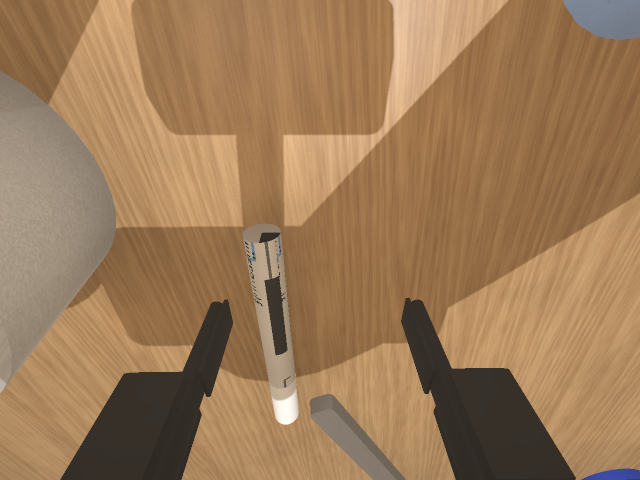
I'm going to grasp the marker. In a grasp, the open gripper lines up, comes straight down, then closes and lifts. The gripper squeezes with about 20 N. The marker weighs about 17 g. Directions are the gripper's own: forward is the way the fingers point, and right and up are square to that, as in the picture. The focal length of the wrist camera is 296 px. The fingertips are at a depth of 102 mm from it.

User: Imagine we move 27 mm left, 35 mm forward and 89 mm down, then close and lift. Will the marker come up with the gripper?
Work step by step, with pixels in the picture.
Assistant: Open fingertips: (223, 375) and (321, 374)
Their height above the table: 8 mm
Way in: clear.
The fingers overlap it by 9 mm from their tips.
Width at the pads: 15 mm
Once gripped, the pads press on it head-on.
Weight: about 17 g
Center of mass: (277, 343), 30 mm horizontally from the middle of where it's gripped
The pads can hold that.
Answer: Yes

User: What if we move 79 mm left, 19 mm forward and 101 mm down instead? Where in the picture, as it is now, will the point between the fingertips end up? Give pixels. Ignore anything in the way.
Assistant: (180, 413)
